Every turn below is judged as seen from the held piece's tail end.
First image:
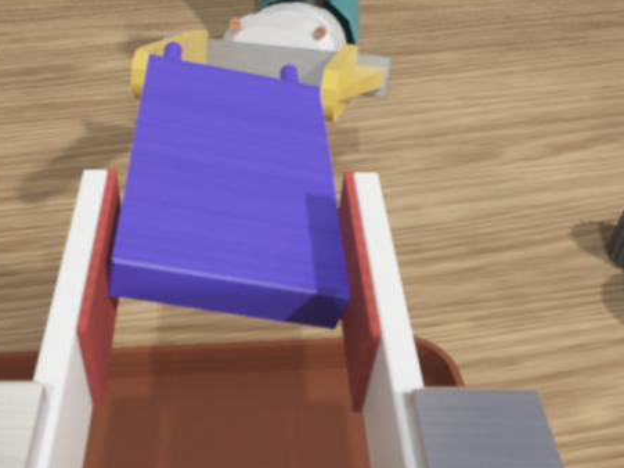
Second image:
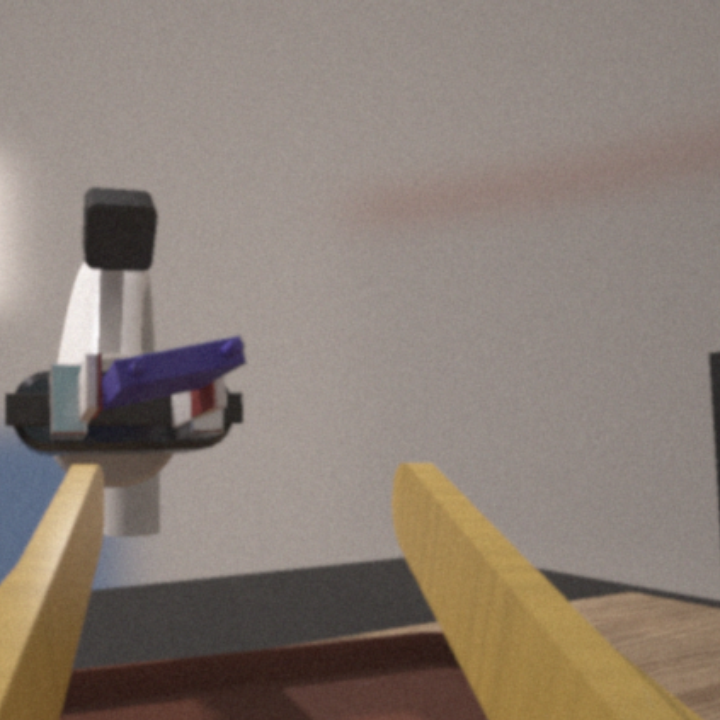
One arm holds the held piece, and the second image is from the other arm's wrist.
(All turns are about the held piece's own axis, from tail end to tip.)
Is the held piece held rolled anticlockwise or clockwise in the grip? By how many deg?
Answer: clockwise, 11.6°
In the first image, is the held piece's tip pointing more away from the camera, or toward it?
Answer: away
